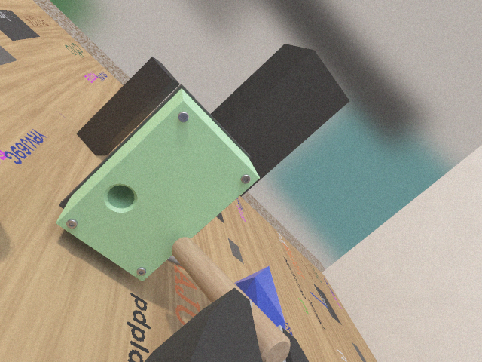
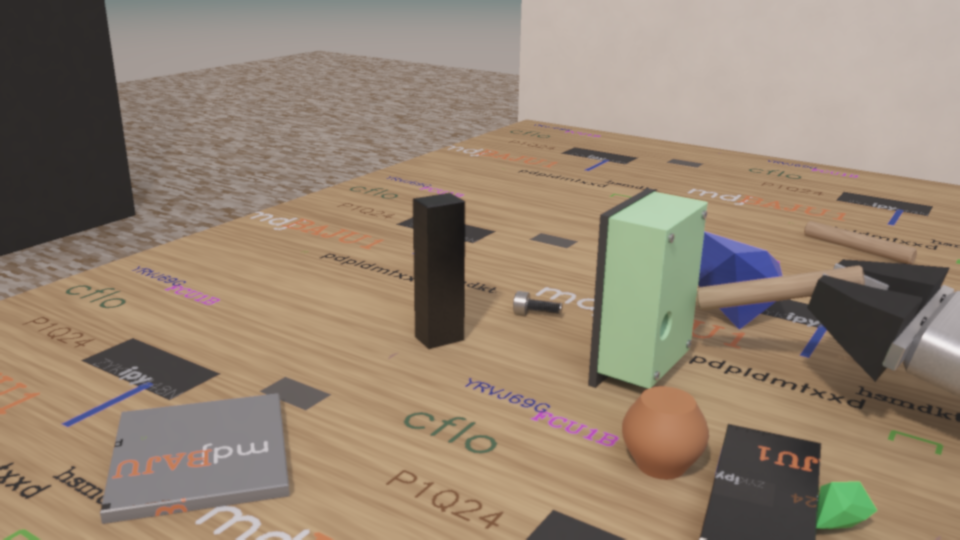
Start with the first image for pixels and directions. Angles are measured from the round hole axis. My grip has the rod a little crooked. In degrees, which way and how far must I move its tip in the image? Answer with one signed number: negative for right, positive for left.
-20°
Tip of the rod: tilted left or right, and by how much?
Left by 20°
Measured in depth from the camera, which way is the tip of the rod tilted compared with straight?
Away from the camera
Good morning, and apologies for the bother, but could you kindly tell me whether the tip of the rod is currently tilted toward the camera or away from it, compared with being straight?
Away
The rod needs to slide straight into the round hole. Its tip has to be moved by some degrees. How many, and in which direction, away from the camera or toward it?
9 degrees, toward the camera.
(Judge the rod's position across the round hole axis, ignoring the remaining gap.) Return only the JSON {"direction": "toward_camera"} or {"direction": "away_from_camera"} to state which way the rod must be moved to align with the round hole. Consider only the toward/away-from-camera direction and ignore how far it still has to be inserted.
{"direction": "toward_camera"}
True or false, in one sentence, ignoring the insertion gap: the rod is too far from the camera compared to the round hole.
True, it is too far from the camera.
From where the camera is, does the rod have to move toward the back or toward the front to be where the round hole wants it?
front
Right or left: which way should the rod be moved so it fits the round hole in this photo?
left
